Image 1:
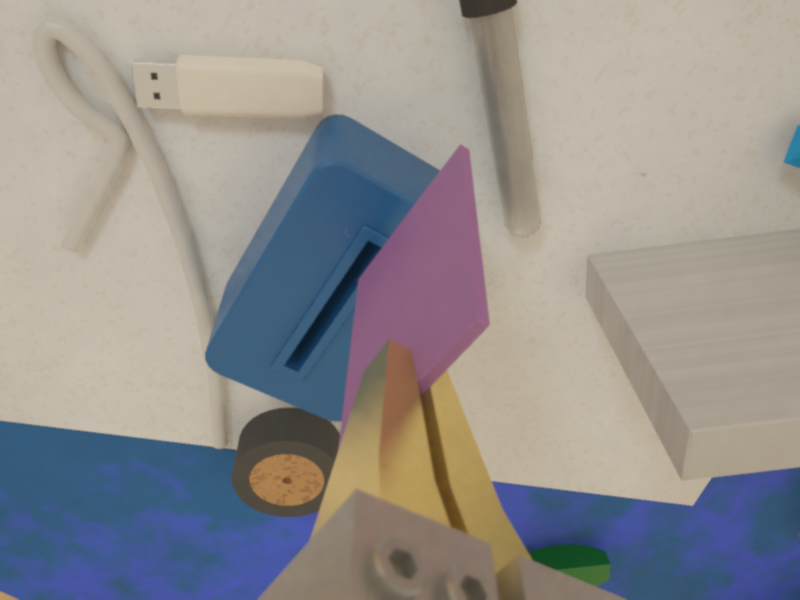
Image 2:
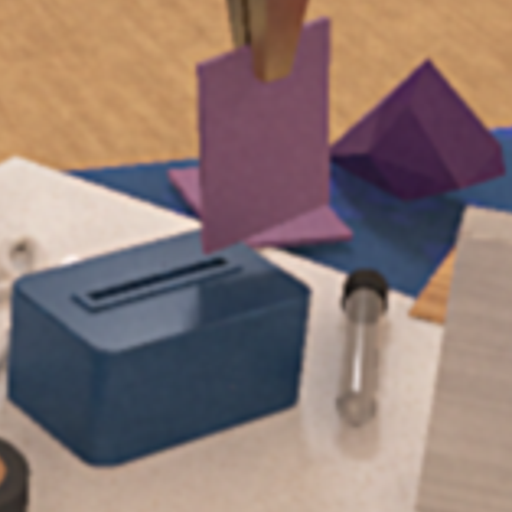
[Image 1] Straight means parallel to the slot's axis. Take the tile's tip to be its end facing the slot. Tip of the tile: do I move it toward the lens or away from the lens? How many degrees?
Away from the lens, 6°
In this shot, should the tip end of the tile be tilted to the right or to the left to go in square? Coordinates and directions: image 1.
It should be tilted to the left.
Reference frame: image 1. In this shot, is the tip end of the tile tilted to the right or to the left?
It's tilted to the right.
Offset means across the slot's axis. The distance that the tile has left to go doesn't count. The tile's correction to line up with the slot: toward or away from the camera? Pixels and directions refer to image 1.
Away
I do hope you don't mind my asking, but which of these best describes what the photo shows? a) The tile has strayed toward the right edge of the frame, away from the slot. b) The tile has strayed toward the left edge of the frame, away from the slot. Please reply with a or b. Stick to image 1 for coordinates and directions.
a
